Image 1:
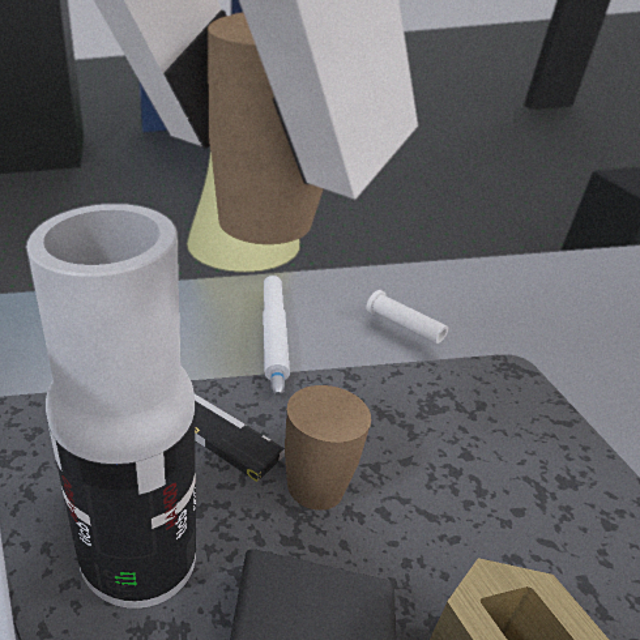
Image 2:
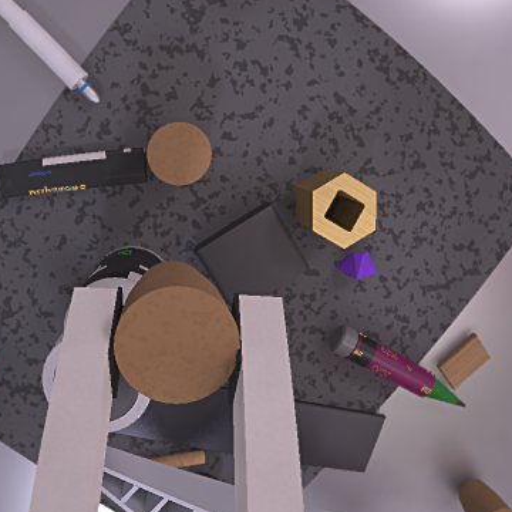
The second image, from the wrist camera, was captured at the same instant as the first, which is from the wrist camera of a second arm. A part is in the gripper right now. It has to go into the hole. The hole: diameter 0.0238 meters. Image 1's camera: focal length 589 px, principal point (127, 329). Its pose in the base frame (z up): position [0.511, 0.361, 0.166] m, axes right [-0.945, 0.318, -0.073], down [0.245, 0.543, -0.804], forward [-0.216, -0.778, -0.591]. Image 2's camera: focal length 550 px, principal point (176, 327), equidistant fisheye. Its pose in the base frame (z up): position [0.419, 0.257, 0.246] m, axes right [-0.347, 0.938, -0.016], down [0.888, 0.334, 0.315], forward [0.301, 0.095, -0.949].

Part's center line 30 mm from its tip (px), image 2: (176, 337)
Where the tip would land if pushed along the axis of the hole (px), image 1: (263, 225)
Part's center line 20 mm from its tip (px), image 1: (274, 121)
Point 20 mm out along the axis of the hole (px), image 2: (83, 418)
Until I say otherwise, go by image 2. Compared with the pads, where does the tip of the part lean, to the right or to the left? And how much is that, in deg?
Left, 3°
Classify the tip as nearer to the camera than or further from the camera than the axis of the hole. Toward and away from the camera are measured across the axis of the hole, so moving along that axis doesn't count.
Nearer
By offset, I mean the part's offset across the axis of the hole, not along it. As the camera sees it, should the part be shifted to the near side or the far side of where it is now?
the far side
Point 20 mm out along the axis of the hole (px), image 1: (90, 137)
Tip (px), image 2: (172, 295)
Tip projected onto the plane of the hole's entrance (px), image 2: (172, 294)
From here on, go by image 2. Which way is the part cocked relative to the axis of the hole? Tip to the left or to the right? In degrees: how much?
Left, 3°
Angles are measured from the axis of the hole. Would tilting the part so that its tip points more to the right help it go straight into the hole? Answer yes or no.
yes
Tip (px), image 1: (264, 221)
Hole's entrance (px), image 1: (101, 235)
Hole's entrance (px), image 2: (96, 384)
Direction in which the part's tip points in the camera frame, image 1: [0.06, 0.77, 0.63]
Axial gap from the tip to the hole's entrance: 0.9 mm
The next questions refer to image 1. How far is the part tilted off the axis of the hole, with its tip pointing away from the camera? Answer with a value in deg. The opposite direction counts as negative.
+3
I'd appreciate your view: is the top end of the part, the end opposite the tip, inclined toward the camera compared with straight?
Yes
